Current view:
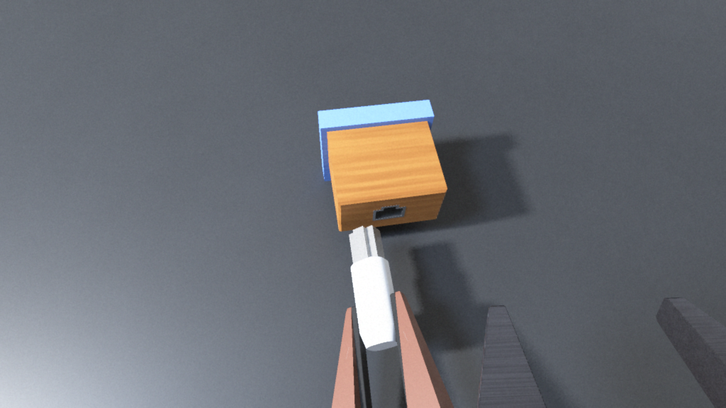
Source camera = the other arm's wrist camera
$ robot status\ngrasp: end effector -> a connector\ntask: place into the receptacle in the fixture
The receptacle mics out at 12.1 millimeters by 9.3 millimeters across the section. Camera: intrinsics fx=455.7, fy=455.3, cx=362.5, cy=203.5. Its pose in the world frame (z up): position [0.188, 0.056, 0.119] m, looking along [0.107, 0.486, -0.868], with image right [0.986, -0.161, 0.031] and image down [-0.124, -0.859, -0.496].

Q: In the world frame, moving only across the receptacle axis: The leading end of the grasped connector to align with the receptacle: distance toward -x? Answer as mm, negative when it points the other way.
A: -12.4

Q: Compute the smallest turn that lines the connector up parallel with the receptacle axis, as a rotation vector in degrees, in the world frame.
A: [2, 0, 1]

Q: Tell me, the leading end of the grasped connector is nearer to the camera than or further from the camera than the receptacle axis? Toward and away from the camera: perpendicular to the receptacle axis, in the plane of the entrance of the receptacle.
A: Nearer

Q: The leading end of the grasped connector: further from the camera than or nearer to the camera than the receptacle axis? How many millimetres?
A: Nearer, 2.8 mm

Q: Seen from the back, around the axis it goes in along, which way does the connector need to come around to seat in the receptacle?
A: Clockwise

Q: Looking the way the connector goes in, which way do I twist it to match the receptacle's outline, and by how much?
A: Clockwise, 32°

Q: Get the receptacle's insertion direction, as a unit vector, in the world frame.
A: [0.00, 1.00, 0.00]
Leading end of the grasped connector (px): x=364, y=232
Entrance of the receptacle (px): x=389, y=213
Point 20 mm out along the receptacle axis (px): x=398, y=255
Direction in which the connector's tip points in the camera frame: [-0.14, -0.84, 0.52]
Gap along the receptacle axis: 7.9 mm
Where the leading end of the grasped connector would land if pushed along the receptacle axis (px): x=361, y=216
